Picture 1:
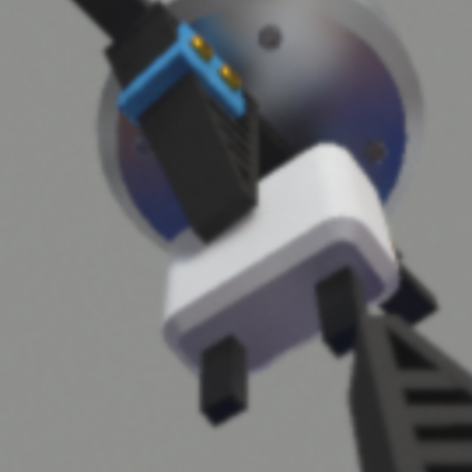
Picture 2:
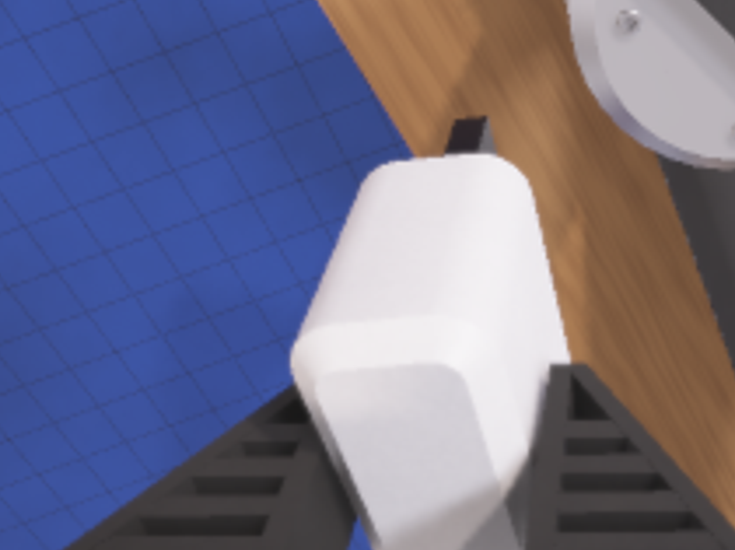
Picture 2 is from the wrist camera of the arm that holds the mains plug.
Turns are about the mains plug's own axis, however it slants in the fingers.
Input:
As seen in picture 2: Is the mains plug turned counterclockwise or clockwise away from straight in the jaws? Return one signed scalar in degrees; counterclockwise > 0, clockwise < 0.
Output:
6
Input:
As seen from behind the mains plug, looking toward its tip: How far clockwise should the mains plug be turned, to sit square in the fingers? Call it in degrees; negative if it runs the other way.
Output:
6
